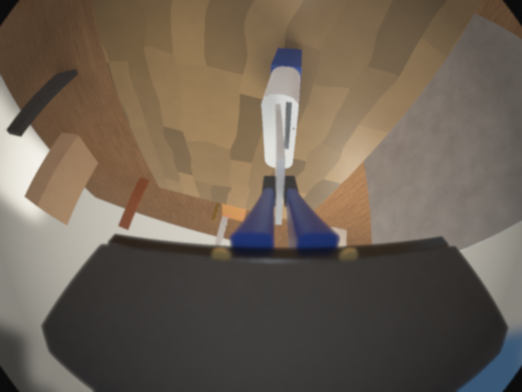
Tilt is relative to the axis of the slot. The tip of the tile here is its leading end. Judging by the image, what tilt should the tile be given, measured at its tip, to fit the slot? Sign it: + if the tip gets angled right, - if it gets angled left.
7°

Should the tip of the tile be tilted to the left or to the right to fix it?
The tip should be tilted to the right.

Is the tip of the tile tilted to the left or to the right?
The tip is tilted to the left.

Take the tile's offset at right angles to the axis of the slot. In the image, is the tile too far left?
Yes

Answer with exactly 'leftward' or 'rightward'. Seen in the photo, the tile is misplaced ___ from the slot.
leftward

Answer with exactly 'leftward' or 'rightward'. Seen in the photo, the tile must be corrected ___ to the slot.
rightward

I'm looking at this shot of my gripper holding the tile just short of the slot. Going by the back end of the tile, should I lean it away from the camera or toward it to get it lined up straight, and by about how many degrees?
Away from the camera, 14°
